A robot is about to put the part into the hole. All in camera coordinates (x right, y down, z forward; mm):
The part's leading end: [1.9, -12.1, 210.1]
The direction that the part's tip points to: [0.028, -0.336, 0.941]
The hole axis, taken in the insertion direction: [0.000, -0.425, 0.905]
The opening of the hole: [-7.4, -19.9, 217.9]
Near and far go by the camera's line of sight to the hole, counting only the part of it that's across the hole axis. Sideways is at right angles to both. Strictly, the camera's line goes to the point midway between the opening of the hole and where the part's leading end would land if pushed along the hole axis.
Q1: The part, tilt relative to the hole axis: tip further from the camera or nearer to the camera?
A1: further
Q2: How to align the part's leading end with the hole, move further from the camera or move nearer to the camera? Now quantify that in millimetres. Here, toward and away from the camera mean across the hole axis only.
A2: nearer, 3 mm
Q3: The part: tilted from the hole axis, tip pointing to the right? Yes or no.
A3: yes
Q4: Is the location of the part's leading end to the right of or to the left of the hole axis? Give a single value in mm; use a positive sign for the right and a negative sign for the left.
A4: 9
